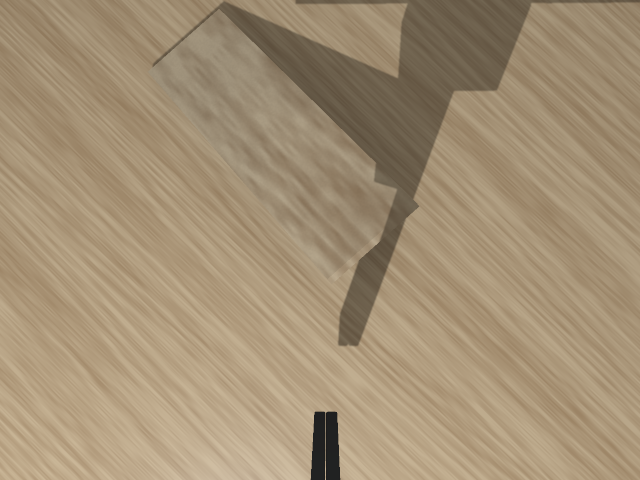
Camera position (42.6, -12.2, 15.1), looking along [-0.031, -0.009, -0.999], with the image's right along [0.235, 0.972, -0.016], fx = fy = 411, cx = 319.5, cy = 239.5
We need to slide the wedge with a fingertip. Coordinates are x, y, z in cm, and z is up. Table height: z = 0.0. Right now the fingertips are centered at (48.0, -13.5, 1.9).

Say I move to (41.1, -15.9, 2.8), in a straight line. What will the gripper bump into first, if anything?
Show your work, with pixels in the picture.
Path of the gripper's tip: (325, 424) to (194, 229)
Height above the table: 1.9 cm to 2.8 cm
Nothing is in the way.
Answer: Nothing

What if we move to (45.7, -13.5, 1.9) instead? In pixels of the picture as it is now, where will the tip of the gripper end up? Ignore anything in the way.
(309, 355)

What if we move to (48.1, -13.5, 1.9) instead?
(327, 430)

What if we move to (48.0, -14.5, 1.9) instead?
(296, 431)
